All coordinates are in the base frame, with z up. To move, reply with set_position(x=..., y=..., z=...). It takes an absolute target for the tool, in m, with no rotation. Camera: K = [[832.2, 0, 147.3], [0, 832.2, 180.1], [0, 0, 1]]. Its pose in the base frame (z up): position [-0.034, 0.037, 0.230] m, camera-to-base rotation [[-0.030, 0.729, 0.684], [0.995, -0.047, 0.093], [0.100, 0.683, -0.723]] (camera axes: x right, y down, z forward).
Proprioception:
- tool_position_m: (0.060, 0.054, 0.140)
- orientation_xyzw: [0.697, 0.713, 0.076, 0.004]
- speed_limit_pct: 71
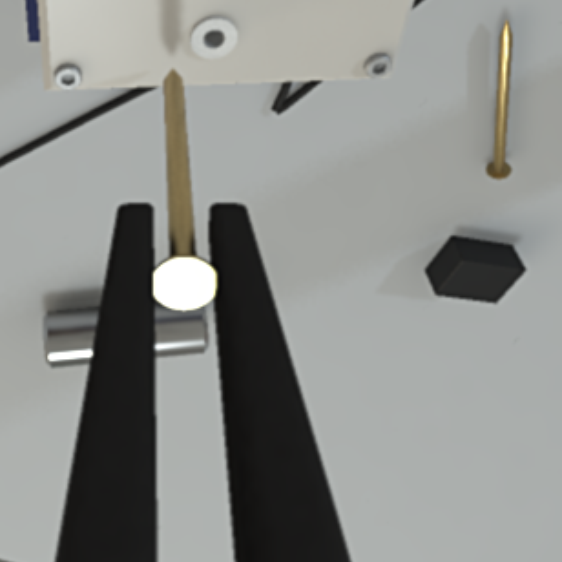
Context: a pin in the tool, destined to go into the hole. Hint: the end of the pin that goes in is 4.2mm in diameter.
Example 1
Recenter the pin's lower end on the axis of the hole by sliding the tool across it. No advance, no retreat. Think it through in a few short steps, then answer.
Now at (0.060, 0.054, 0.140)
Move by (-0.006, 0.009, 0.000)
x: 0.060 - 0.006 = 0.054
y: 0.054 + 0.009 = 0.063
z: 0.140 + 0.000 = 0.140
Answer: set_position(x=0.054, y=0.063, z=0.140)
